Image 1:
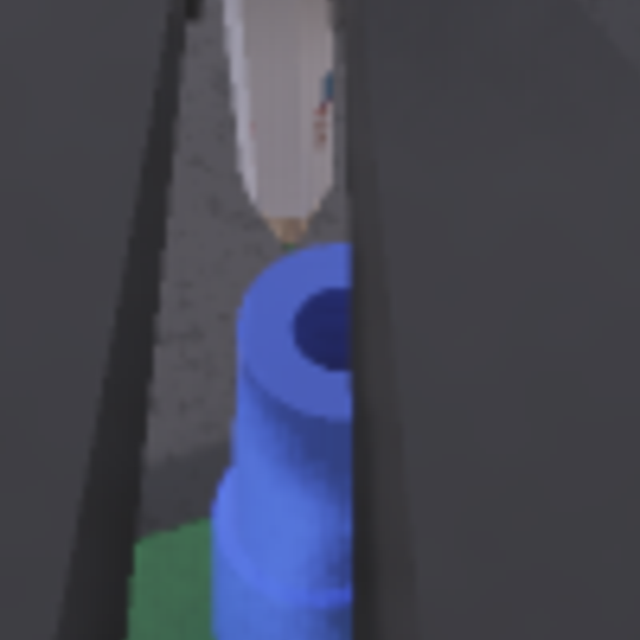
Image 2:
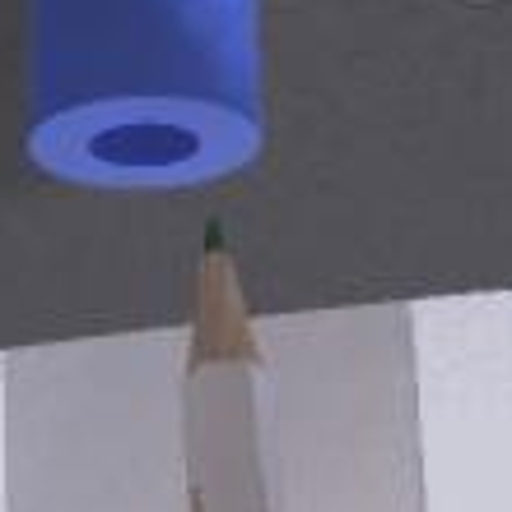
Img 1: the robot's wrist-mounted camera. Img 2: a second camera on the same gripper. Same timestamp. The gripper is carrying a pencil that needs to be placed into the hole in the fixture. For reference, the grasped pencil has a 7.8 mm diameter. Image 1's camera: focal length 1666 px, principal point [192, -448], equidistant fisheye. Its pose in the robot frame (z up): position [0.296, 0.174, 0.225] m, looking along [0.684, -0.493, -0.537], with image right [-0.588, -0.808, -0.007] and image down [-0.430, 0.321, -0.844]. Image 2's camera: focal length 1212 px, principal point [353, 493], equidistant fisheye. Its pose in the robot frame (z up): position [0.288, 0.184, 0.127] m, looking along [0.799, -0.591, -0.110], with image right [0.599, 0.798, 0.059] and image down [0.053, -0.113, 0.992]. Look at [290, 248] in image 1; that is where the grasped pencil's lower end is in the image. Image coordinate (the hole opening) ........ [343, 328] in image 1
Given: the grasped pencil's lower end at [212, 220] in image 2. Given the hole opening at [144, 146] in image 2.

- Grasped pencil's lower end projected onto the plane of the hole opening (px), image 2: [210, 166]
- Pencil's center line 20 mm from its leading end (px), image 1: [285, 161]
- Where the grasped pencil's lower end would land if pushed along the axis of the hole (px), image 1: [288, 277]
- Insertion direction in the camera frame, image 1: [0.01, 0.84, 0.54]
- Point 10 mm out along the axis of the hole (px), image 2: [145, 254]
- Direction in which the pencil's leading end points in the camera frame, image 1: [0.07, 0.72, 0.69]
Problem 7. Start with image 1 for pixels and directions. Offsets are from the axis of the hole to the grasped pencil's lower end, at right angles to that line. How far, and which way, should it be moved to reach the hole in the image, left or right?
5.7 mm right
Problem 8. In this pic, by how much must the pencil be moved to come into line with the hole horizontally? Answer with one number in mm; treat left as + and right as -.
-5.7 mm
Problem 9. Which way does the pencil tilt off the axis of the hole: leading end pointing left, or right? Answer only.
Right
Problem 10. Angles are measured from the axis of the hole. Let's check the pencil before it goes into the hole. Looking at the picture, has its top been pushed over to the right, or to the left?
Left
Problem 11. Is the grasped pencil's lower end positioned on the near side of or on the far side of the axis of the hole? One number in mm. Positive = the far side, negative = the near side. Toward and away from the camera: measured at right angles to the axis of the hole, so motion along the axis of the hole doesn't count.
5.4
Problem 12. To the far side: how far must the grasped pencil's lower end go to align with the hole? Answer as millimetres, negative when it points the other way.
-5.4
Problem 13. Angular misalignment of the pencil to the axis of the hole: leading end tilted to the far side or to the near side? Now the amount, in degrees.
12 degrees to the far side
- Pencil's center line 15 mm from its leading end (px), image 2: [224, 371]
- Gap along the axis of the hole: 5.2 mm
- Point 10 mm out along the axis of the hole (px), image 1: [350, 273]
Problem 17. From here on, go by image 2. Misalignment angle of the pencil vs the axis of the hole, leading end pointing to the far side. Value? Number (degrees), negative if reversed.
12
